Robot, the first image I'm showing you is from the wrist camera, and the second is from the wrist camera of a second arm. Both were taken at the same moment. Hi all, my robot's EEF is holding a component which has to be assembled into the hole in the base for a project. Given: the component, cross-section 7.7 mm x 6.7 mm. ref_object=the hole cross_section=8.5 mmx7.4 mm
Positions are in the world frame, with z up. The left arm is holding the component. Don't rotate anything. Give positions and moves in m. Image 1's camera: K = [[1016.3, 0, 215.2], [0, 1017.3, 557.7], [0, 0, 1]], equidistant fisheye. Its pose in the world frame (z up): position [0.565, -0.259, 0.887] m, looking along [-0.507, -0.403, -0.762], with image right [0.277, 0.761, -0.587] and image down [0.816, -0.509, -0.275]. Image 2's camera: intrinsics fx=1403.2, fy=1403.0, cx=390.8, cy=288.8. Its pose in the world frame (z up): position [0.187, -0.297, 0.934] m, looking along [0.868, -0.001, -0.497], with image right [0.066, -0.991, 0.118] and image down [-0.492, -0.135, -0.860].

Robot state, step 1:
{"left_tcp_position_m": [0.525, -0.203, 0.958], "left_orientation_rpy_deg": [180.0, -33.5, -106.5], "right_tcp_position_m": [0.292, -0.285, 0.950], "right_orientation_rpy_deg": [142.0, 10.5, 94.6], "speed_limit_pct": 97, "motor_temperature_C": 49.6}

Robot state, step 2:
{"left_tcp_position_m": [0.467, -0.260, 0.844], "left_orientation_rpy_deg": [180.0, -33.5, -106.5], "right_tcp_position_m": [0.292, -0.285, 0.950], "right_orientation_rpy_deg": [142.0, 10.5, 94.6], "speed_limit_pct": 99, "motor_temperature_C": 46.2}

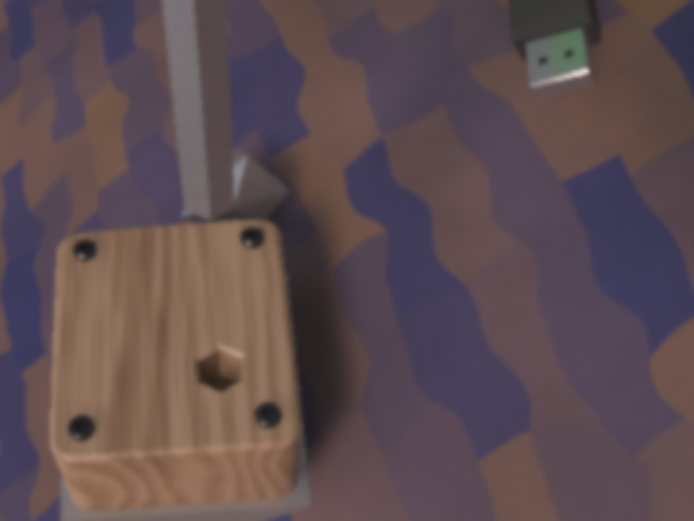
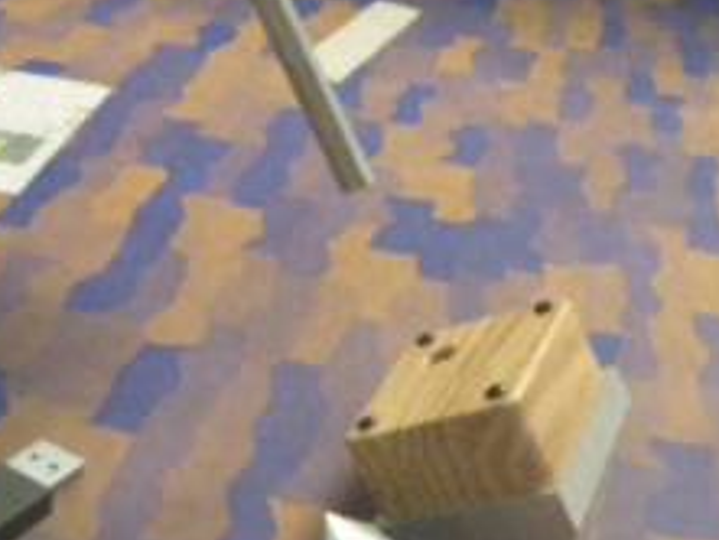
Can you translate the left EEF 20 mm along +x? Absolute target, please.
[0.487, -0.260, 0.844]
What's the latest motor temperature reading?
46.2 C
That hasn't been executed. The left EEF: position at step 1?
[0.525, -0.203, 0.958]
